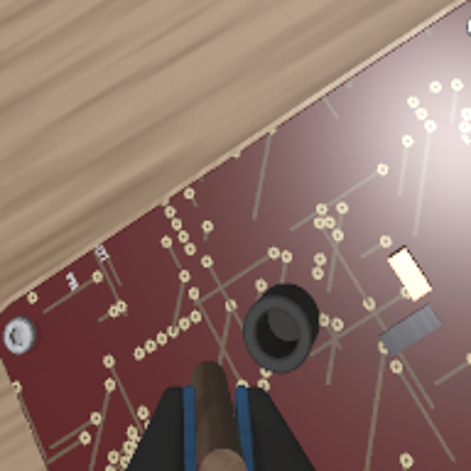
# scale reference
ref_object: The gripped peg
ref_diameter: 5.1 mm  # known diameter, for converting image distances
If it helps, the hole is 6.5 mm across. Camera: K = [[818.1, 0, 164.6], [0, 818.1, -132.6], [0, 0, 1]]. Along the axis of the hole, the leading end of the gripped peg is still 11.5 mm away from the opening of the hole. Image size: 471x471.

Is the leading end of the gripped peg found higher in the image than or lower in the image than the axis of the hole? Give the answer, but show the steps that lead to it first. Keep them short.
Tip at (208, 380), hole at (276, 334)
Gap along the axis ≈ 11.5 mm
Pushed straight in, it lands at (224, 362)
Its miss has a component of 30.8 px toward the bottom of the picture
Scale that way ≈ 7.48 px/mm
Offset = 30.8 / 7.48 = 4.1 mm
So: Lower
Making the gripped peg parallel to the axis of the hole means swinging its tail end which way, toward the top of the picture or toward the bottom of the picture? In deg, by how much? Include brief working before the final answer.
Tip at (208, 380)
20 mm back along its center line: (217, 438)
If it were straight, that would be at (172, 423)
The difference has a component of 13.5 px toward the bottom of the picture
At about 10.03 px/mm, that's 13.5 / 10.03 = 1.3 mm
Its tail end leans asin(1.3 / 20) = 4° that way, so its tip points toward the top of the picture
So: Up, 4 deg
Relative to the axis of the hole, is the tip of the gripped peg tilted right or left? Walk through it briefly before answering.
Tip at (208, 380)
20 mm back along its center line: (217, 438)
If it were straight, that would be at (172, 423)
The difference has a component of 43.7 px right
At about 8.36 px/mm, that's 43.7 / 8.36 = 5.2 mm
Its tail end leans asin(5.2 / 20) = 15° that way, so its tip points left
So: Left
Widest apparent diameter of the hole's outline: 49 px
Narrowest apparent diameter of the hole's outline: 41 px
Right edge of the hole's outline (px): (298, 335)
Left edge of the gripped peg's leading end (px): (190, 381)
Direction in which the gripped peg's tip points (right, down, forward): [0.00, 0.27, 0.96]
